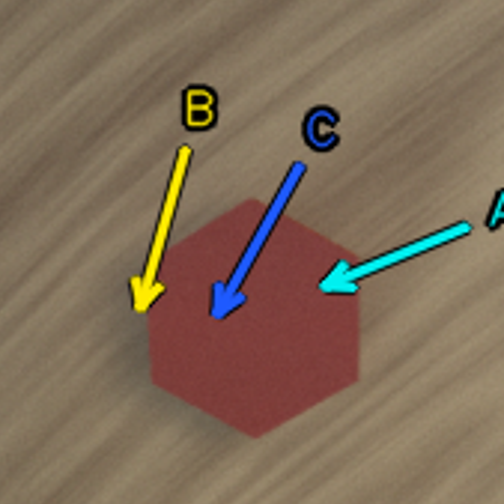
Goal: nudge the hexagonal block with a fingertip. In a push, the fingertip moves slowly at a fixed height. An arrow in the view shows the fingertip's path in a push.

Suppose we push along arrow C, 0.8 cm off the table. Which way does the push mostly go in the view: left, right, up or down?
down

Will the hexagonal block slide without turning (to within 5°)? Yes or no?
No
